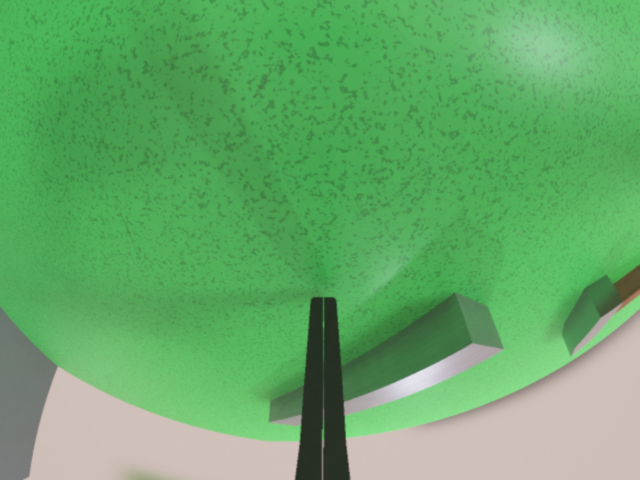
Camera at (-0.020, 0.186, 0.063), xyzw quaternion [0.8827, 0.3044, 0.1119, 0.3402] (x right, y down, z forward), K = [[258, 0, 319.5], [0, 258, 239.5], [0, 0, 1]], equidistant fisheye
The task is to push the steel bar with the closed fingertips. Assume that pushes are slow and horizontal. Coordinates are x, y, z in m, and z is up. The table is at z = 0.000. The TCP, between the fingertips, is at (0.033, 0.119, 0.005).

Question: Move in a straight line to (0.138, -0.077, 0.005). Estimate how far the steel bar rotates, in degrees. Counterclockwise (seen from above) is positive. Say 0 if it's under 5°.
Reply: 8

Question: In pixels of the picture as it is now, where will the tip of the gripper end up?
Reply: (287, 405)
